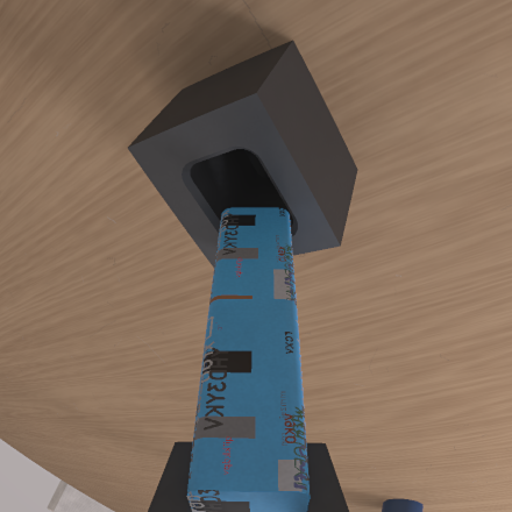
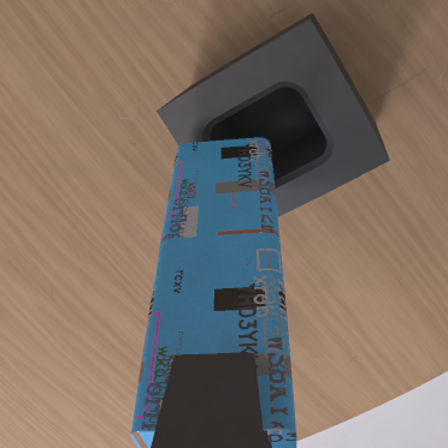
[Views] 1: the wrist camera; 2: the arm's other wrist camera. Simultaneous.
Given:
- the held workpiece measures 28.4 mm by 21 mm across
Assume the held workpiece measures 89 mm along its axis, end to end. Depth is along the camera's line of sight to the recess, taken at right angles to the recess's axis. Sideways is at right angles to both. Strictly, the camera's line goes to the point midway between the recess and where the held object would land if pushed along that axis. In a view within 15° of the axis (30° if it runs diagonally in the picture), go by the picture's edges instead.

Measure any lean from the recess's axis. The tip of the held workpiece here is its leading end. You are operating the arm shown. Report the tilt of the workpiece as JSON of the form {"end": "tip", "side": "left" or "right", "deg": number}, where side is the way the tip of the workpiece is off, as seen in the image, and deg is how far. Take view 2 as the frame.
{"end": "tip", "side": "left", "deg": 14.4}
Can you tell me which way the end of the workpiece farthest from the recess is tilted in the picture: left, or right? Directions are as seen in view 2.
Right
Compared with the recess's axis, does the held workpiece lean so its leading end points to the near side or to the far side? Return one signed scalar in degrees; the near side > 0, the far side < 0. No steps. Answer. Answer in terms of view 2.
+10.7
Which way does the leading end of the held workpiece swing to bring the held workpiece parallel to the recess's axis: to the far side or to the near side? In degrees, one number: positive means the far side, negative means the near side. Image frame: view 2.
+10.7
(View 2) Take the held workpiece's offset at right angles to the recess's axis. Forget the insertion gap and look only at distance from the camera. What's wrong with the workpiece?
Too far from the camera.
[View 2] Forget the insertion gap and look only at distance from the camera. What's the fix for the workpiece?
Move it toward the camera.
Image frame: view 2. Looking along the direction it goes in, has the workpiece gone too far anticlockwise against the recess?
No
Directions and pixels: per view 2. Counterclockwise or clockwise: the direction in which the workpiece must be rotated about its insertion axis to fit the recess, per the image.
counterclockwise
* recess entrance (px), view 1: [239, 201]
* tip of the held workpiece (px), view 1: [255, 245]
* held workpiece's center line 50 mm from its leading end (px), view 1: [252, 368]
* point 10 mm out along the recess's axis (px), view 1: [229, 221]
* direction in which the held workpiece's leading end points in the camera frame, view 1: [0.00, -0.53, 0.85]
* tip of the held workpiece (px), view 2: [225, 168]
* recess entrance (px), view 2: [267, 142]
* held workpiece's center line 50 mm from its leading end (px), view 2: [221, 295]
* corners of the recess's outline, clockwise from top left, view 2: [202, 132], [292, 81], [333, 152], [243, 198]
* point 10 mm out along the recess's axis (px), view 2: [263, 152]
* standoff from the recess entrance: 5 mm
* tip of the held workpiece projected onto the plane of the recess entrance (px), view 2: [229, 162]
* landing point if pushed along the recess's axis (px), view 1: [260, 234]
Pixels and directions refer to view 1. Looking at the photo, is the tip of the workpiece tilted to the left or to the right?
To the left.
